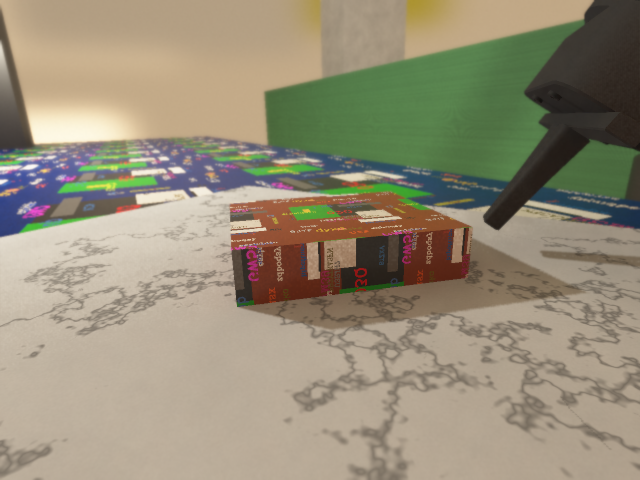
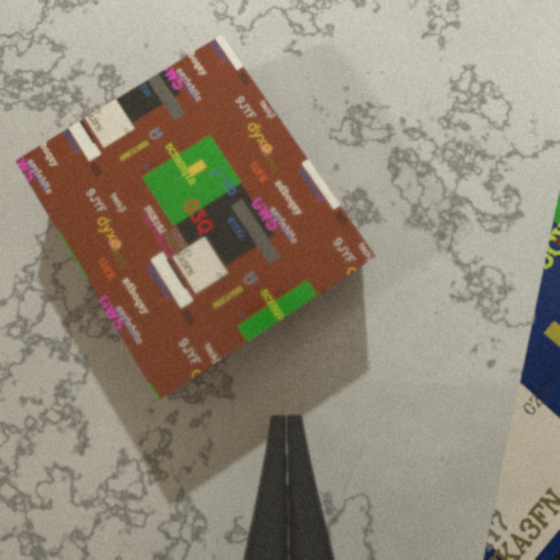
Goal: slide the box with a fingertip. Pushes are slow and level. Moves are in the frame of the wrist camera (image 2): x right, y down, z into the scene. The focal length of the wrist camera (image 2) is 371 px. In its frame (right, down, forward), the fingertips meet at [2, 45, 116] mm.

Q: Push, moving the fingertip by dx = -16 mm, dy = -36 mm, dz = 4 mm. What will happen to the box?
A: It slides along with almost no turn.

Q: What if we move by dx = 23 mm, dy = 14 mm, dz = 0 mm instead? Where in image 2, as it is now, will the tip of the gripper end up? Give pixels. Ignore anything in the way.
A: [360, 466]

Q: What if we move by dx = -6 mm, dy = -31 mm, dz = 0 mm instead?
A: [266, 322]
